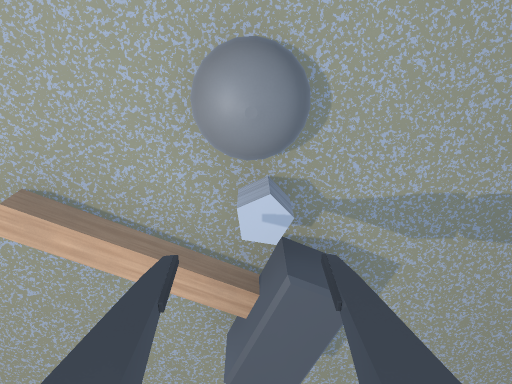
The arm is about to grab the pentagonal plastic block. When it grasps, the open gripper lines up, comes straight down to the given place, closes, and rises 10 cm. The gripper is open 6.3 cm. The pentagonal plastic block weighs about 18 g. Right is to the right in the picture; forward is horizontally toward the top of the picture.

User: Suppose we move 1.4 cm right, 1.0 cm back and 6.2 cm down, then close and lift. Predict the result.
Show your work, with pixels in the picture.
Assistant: Open fingertips: [221, 213] and [324, 213]
Their height above the table: 1.3 cm
Way in: clear.
The fingers overlap it by 1.5 cm from their tips.
Width at the pads: 2.9 cm
Once gripped, the pads press on it about 20° from head-on.
Weight: about 18 g
Center of mass: [263, 210], 0.3 cm horizontally from the middle of where it's gripped
The pads can hold that.
Answer: It's held firmly, and lifts cleanly.

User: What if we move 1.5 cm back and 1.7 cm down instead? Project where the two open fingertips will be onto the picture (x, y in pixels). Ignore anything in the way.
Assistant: [187, 263] and [312, 262]

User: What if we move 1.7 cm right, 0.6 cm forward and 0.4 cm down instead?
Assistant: [217, 241] and [358, 240]

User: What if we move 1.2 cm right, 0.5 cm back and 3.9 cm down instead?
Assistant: [213, 224] and [328, 223]

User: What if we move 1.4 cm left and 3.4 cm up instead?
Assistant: [121, 314] and [299, 313]
